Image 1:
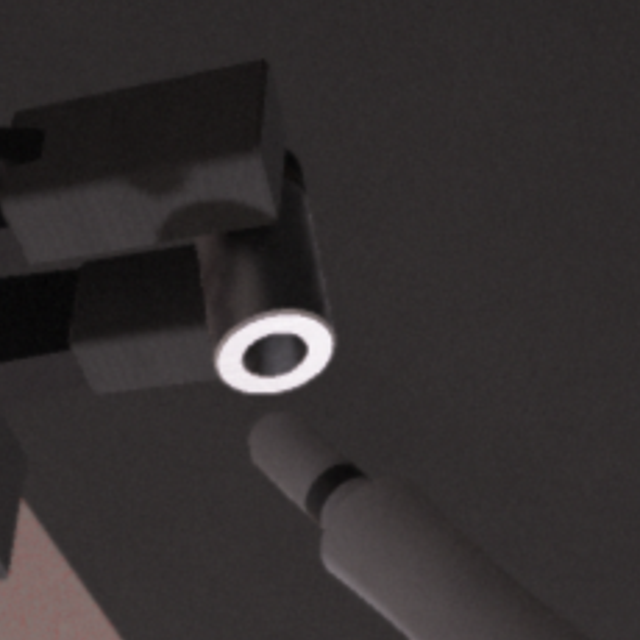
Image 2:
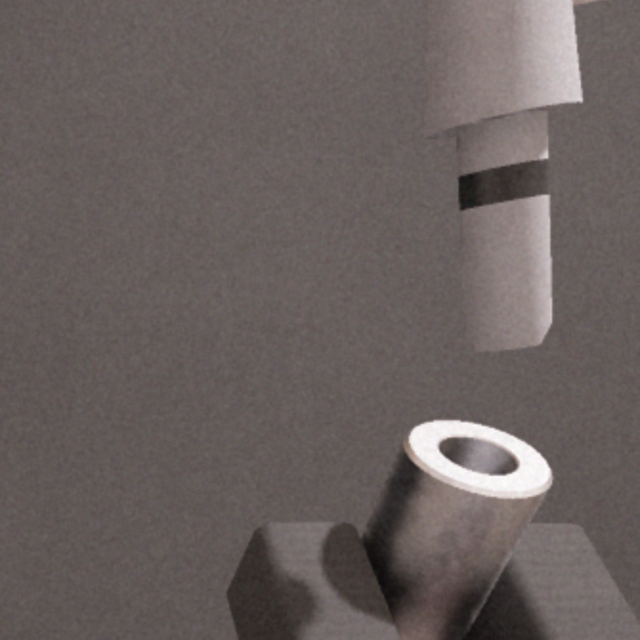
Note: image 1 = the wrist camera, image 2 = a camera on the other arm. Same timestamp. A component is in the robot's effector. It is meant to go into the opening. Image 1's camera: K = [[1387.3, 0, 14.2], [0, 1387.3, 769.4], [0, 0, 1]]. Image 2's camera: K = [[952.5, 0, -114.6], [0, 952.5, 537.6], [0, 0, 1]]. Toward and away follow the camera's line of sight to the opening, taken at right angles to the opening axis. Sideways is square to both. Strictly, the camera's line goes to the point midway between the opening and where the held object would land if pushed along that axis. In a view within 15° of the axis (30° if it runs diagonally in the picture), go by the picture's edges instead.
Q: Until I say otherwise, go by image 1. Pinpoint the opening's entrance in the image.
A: (274, 355)

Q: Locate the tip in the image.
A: (269, 433)

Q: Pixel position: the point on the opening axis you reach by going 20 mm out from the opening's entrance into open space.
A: (305, 529)

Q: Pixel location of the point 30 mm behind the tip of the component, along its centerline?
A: (470, 618)

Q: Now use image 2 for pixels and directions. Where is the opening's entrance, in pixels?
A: (478, 454)

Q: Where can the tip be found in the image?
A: (508, 347)

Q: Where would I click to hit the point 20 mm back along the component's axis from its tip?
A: (499, 71)

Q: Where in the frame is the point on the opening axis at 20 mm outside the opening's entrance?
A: (592, 222)

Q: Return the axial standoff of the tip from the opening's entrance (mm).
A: 10.7 mm

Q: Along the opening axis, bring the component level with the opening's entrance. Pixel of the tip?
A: (453, 462)

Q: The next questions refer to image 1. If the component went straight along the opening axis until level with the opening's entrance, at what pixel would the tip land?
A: (253, 341)

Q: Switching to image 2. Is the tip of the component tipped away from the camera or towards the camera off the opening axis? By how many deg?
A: Towards, 16°

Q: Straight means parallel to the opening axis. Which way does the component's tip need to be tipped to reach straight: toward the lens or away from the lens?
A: Away from the lens, by 16°.

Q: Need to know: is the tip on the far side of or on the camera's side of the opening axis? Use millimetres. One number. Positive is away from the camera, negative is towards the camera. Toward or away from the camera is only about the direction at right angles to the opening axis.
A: -2.8

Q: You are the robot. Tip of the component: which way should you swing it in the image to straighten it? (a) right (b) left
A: b

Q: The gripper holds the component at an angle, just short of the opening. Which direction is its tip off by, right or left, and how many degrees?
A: Right, 25 degrees

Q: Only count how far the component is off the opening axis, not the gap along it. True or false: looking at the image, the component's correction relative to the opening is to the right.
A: True
